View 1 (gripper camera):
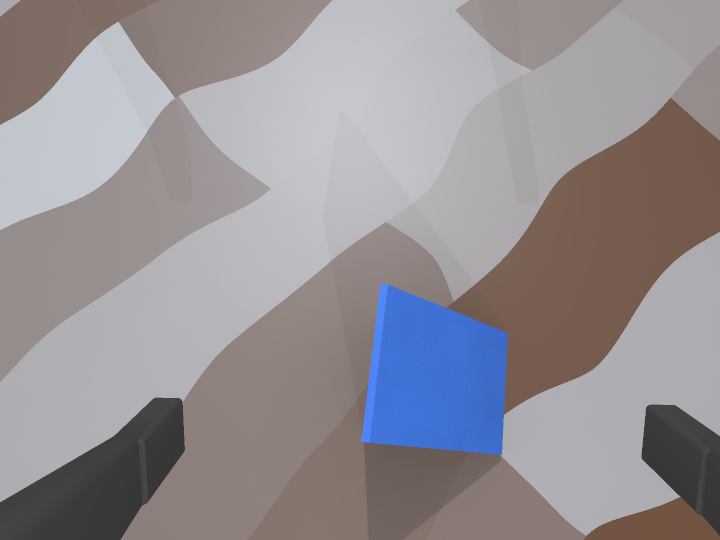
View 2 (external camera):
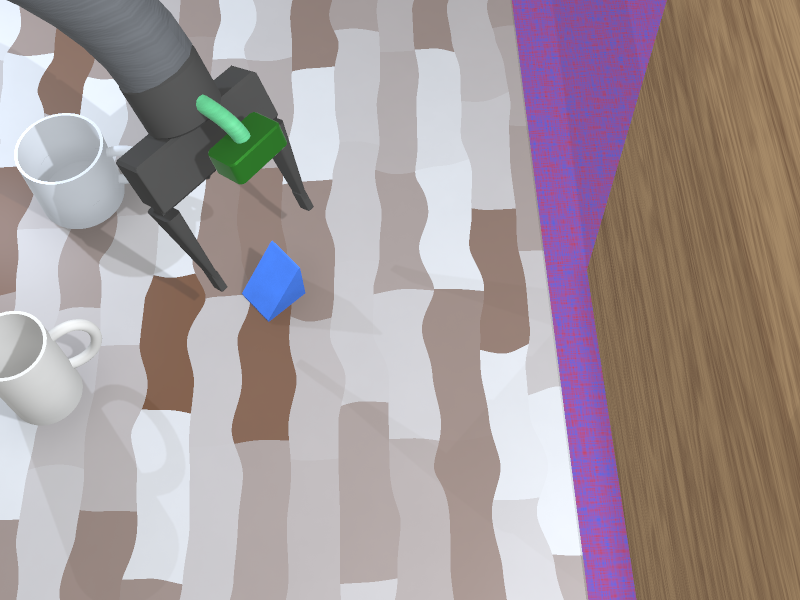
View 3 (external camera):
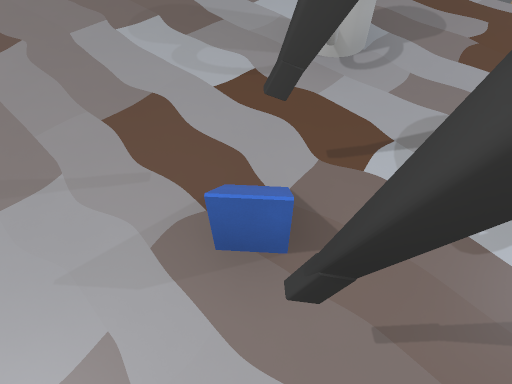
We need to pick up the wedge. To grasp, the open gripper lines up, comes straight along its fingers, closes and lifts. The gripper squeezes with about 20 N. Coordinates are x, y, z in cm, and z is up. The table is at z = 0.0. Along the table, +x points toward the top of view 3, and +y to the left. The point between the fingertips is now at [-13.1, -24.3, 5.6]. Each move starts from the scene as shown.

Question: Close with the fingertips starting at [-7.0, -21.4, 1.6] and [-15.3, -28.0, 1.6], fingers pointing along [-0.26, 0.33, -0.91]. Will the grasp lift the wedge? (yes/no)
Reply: no

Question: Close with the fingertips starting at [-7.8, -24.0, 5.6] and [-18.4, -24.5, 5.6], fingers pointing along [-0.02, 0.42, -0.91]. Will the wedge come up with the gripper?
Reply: No.

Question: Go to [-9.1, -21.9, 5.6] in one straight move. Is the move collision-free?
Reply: Yes.
